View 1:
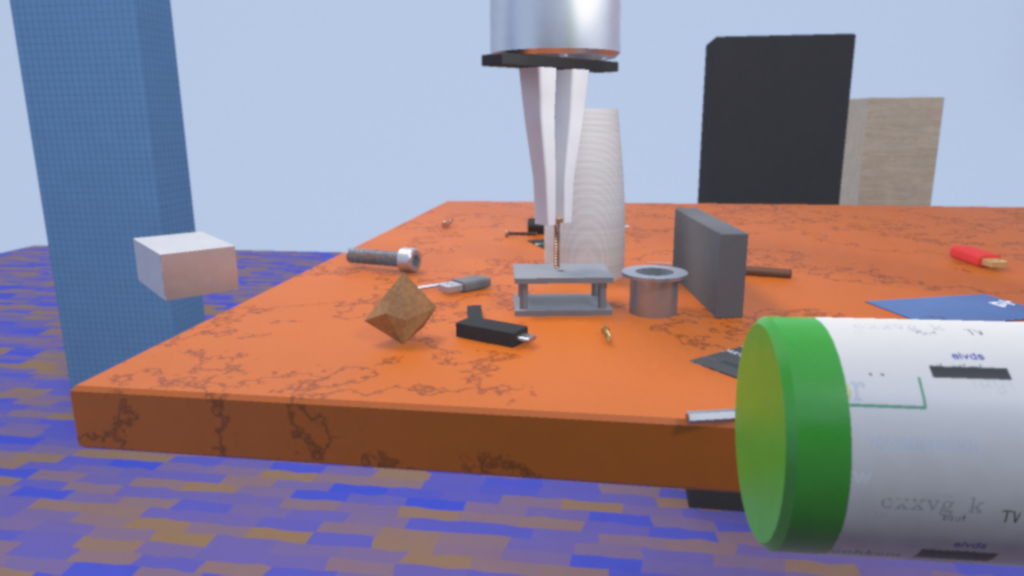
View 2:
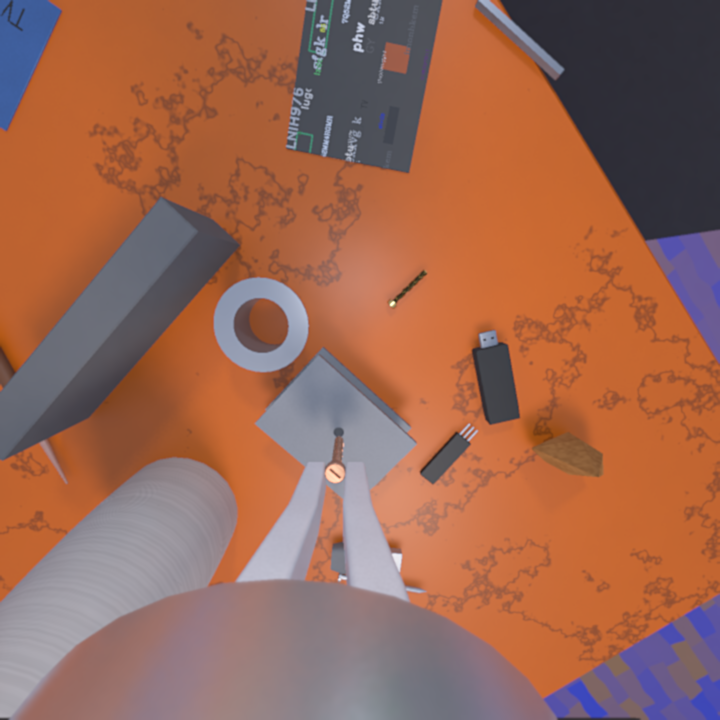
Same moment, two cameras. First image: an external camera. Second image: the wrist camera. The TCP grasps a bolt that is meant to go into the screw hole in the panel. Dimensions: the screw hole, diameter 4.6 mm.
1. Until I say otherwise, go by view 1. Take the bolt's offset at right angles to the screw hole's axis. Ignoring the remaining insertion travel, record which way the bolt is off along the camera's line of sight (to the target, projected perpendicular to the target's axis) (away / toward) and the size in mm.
Away, 2 mm
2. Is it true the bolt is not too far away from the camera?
No
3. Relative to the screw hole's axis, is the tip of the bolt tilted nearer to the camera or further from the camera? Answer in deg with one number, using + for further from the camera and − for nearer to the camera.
0
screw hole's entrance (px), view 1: [560, 270]
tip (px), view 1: [556, 267]
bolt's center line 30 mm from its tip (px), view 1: [557, 218]
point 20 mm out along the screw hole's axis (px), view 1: [561, 238]
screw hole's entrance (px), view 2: [338, 432]
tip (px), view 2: [339, 440]
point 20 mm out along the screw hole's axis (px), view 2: [336, 451]
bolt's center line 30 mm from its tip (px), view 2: [335, 472]
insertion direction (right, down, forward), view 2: [0.00, -0.19, 0.98]
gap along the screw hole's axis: 2 mm
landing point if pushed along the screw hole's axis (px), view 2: [339, 439]
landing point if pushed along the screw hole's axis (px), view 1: [556, 270]
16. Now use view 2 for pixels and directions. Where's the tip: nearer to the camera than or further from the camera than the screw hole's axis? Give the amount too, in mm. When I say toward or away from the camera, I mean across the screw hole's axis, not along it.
further, 3 mm
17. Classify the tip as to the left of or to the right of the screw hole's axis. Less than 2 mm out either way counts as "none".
none
